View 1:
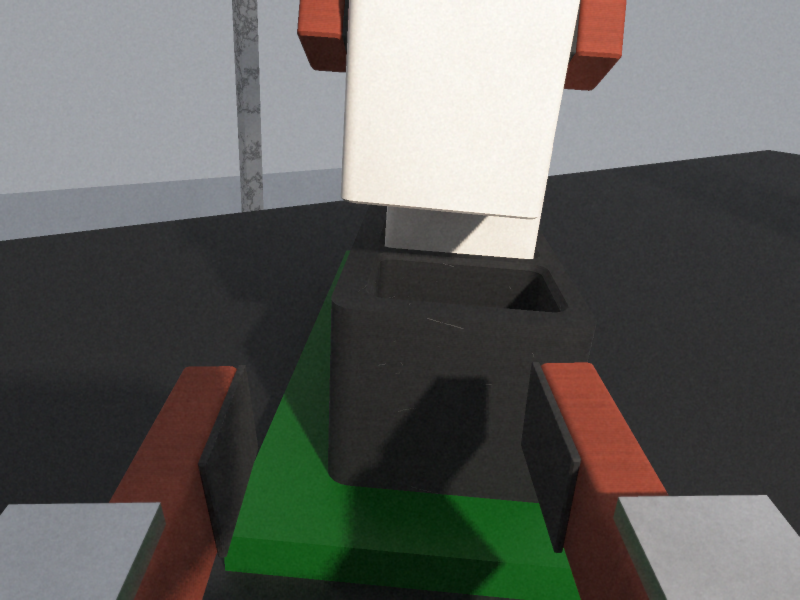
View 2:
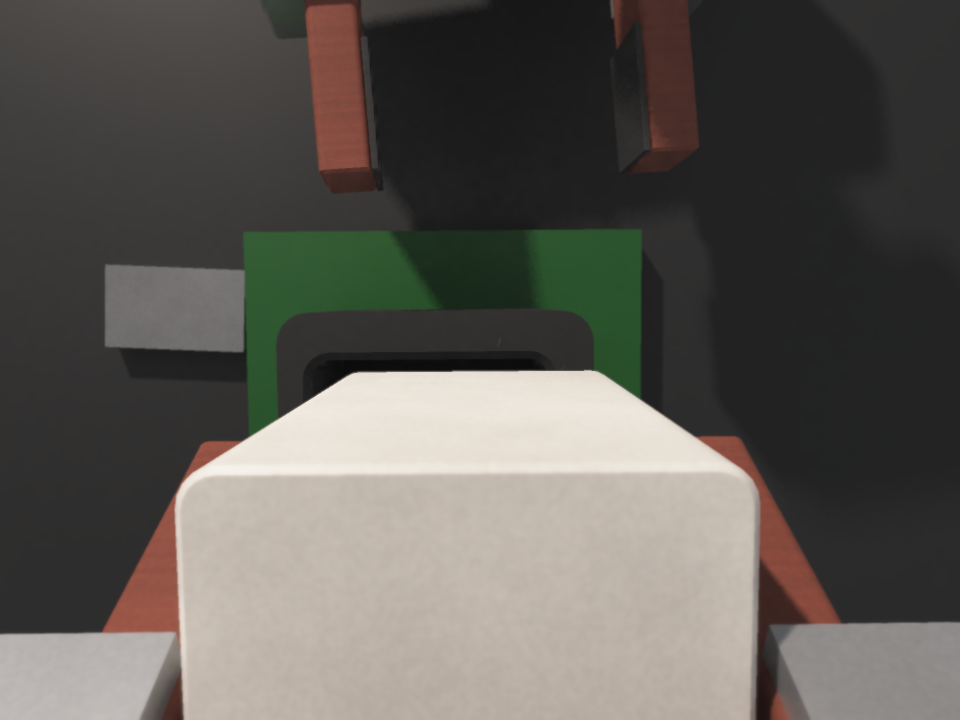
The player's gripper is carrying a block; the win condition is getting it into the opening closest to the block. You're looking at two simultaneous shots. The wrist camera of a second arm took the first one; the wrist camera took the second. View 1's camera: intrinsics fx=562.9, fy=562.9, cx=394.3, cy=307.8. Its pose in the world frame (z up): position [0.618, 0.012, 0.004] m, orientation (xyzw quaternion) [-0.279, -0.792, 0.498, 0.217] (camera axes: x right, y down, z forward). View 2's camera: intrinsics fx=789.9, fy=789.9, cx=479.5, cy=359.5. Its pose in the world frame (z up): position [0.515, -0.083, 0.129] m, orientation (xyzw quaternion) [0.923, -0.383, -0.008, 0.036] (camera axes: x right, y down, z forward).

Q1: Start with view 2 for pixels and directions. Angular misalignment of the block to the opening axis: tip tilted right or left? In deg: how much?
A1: 1° right

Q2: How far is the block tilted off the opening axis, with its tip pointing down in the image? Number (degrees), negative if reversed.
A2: -1

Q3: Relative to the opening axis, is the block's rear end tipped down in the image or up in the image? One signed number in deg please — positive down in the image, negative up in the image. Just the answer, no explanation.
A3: 1

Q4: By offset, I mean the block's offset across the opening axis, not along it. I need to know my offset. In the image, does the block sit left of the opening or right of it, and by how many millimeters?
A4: Right of it, 10.8 mm

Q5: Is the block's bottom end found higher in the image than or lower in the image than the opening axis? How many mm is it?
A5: 0.1 mm lower
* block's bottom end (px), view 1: (438, 197)
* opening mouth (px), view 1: (463, 279)
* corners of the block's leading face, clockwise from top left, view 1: (356, 178), (519, 193), (538, 220), (341, 201)
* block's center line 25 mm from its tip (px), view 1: (448, 112)
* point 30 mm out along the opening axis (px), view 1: (475, 187)
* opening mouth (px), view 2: (430, 439)
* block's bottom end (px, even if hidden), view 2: (475, 460)
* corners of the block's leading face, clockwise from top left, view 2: (342, 375), (607, 373), (606, 544), (346, 545)
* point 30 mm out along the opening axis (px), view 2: (423, 464)
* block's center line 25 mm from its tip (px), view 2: (474, 490)
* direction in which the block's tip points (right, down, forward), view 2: [0.00, -0.09, 1.00]
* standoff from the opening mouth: 26.2 mm
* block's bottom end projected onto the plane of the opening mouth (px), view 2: (475, 439)
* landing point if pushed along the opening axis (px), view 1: (430, 276)
